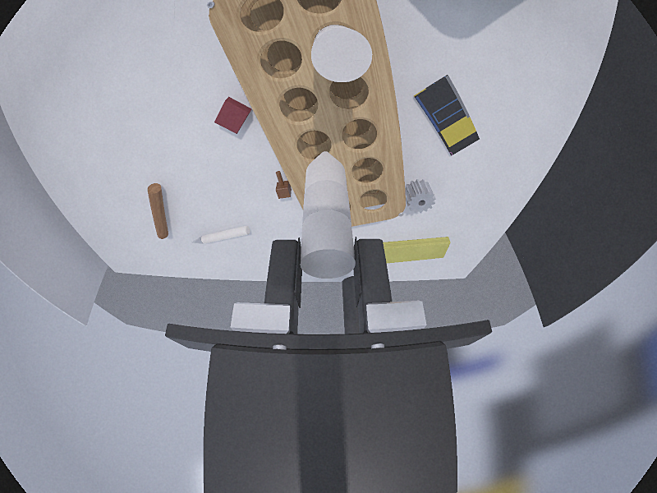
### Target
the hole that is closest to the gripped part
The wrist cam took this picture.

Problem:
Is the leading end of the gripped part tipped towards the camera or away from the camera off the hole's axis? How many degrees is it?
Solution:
0.0 degrees
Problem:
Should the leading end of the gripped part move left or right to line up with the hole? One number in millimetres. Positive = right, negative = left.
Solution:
-8.0
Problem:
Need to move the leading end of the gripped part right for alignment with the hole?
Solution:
no
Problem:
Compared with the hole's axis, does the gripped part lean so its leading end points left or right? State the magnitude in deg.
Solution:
right, 0.1 degrees
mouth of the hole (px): (314, 146)
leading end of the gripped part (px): (325, 155)
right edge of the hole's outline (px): (331, 146)
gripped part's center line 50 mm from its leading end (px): (326, 203)
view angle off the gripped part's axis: 32.0 degrees
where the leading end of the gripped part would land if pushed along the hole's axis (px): (325, 148)
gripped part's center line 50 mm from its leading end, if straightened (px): (326, 203)
